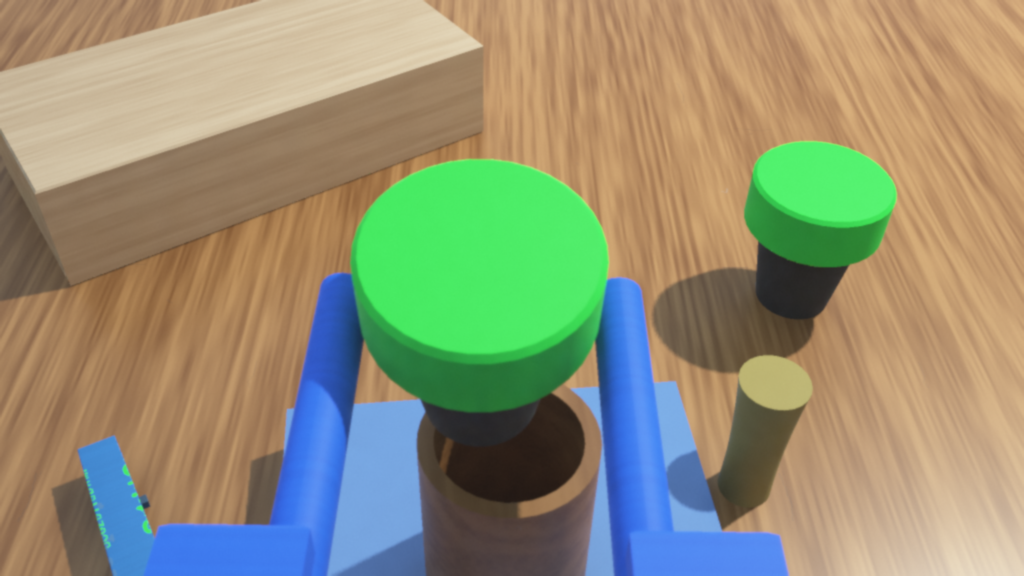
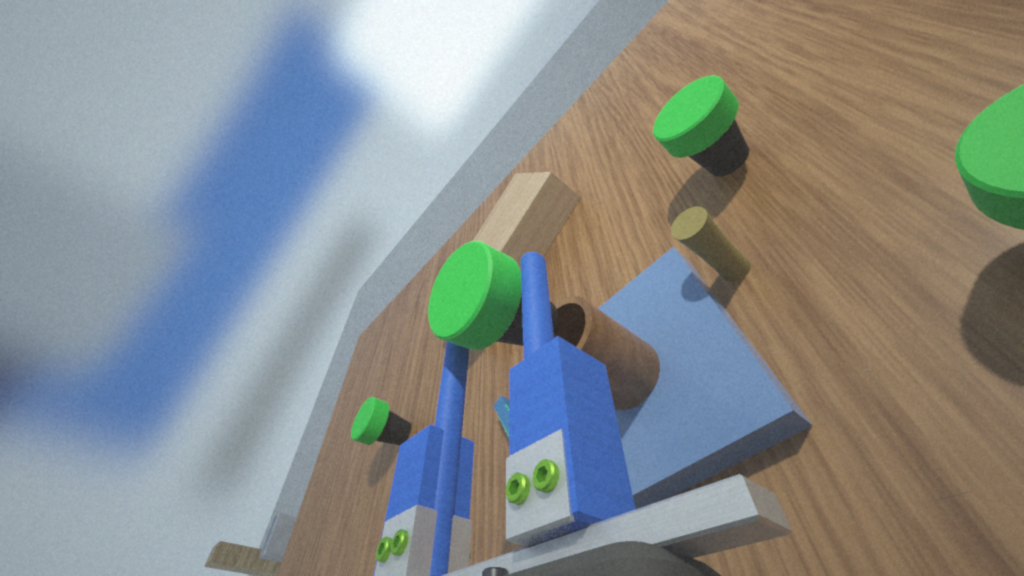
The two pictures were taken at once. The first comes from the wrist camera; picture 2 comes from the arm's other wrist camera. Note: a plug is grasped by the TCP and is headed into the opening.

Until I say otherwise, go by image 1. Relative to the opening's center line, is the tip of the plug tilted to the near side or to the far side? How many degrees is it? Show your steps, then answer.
If it were straight, the plug would be seen about 41° from end-on
It's seen about 30° from end-on
Its rear end leans 41 - 30 = 11° to the near side, so its tip points to the far side
Answer: 11 degrees to the far side
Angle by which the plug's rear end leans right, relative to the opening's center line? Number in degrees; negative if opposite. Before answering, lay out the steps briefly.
Tip at (480, 394)
30 mm back along its center line: (480, 297)
If it were straight, that would be at (480, 269)
The difference has a component of 0.8 px right
At about 6.43 px/mm, that's 0.8 / 6.43 = 0.1 mm
Its rear end leans asin(0.1 / 30) = 0° that way
Answer: 0
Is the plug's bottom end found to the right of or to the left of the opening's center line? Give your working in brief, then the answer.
Tip at (480, 394), opening at (509, 438)
Gap along the axis ≈ 6.3 mm
Pushed straight in, it lands at (480, 416)
Its miss has a component of 29.2 px left
Scale that way ≈ 5.53 px/mm
Offset = 29.2 / 5.53 = 5.3 mm
Answer: left
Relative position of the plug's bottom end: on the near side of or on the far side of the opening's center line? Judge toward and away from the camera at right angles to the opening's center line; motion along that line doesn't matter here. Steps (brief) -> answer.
Image 1: tip at (480, 394), opening at (509, 438)
Image 2: tip at (538, 323), opening at (560, 332)
Let g be the gap along the axis, d the offset away from image 1's camera, and s the offset to the right in image 1
s ≈ -5.3 mm
In image 1 it looks 7.7 mm out along the axis: 0.62 g + 0.79 d + 0.02 s = 7.7
In image 2 it looks 1.3 mm across the axis (down is positive): -0.59 d - 0.81 s = 1.3
Solving: g = 6.1 mm, d = 5.1 mm
Answer: far side
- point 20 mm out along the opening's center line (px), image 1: (511, 363)
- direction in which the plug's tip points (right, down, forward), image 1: [-0.02, 0.58, 0.81]
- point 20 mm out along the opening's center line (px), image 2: (523, 309)
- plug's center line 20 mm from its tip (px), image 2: (502, 307)
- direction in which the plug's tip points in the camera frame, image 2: [0.74, 0.34, 0.58]
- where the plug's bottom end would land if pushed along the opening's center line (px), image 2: (549, 330)
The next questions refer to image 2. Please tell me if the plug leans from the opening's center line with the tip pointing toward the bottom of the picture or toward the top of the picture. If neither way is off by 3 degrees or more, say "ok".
up
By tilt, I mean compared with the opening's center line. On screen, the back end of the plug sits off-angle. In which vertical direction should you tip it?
Up
